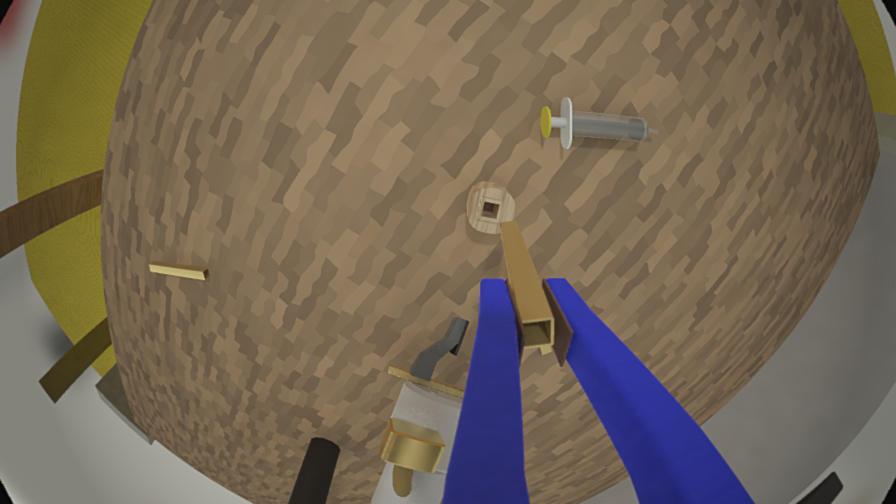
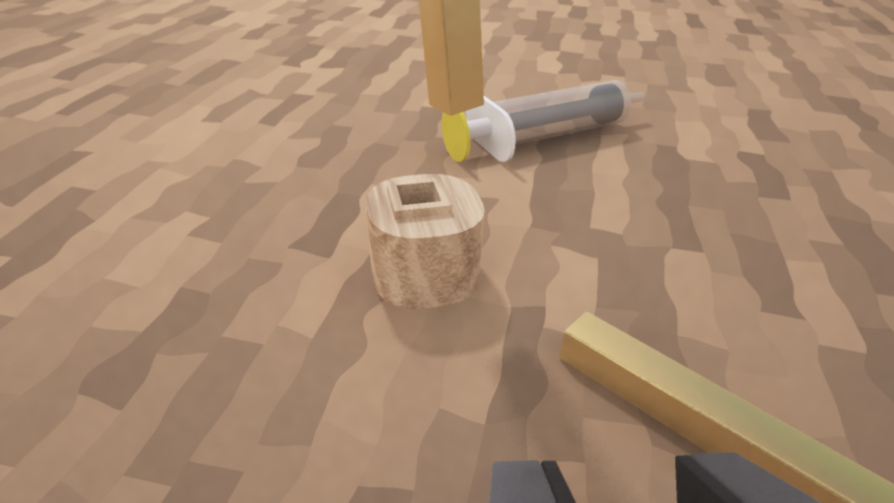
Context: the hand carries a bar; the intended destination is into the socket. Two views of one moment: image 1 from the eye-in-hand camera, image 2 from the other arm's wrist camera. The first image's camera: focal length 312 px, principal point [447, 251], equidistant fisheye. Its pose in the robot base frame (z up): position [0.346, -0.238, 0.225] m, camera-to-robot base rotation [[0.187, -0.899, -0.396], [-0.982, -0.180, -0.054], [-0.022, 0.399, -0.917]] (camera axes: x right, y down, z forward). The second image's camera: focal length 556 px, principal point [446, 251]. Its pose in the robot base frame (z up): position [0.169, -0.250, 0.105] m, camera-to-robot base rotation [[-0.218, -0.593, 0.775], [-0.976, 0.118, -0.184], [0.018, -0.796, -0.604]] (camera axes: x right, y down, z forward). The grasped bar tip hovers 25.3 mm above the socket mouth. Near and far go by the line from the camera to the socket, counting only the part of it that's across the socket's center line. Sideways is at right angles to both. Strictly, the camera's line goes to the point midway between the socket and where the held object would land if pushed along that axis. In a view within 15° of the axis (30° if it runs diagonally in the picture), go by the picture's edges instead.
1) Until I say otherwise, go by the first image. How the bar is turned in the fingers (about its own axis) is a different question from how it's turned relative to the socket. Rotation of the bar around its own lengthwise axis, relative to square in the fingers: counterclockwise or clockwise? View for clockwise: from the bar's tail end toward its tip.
Counterclockwise

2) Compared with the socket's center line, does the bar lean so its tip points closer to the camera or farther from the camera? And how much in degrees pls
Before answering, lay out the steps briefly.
If it were straight, the bar would be seen about 22° from end-on
It's seen about 17° from end-on
Its tail end leans 22 - 17 = 5° closer to the camera, so its tip points farther from the camera
Answer: Farther, 5°

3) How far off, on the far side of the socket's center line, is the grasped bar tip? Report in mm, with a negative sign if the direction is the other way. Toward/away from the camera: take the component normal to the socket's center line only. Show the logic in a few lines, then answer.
The first image: tip at [508, 229], socket at [490, 210]
The second image: tip at [456, 104], socket at [418, 193]
Let g be the gap along the axis, d the offset away from the first image's camera, and s the offset to the right in the first image
s ≈ 5.7 mm
In the first image it looks 14.4 mm out along the axis: 0.29 g + 0.95 d - 0.05 s = 14.4
In the second image it looks 21.1 mm out along the axis: 0.86 g - 0.36 d + 0.37 s = 21.1
Solving: g = 25.3 mm, d = 7.7 mm
Answer: 7.7

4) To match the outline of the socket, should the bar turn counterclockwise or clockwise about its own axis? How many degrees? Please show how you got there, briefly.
Across its tip, its midline runs from [500, 230] to [517, 228]
Matched to the socket, that would run from [500, 227] to [516, 231]
So it's rolled about 20° counterclockwise
Answer: Clockwise, 20°

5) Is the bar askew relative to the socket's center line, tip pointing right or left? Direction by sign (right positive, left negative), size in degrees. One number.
3

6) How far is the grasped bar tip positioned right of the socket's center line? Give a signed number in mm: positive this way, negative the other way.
5.7

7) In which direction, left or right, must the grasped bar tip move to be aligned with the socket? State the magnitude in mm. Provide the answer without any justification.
Left, 5.7 mm

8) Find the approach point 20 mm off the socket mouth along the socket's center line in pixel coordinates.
[494, 219]

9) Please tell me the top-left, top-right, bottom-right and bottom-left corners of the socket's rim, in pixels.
[484, 201], [499, 204], [496, 219], [481, 216]

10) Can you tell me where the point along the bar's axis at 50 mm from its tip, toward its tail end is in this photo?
[517, 261]

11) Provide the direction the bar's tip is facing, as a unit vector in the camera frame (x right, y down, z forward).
[0.10, -0.35, 0.93]

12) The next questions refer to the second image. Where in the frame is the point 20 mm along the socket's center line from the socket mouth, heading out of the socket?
[417, 123]

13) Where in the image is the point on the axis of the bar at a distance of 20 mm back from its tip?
[450, 16]

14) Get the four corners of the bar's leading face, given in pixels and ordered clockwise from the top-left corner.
[428, 104], [462, 93], [485, 104], [450, 116]

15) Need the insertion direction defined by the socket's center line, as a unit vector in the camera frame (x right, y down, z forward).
[-0.02, 0.80, 0.60]

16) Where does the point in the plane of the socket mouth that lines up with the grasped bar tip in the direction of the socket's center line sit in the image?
[453, 194]

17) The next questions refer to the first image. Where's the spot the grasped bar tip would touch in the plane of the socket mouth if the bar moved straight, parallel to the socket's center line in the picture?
[502, 216]
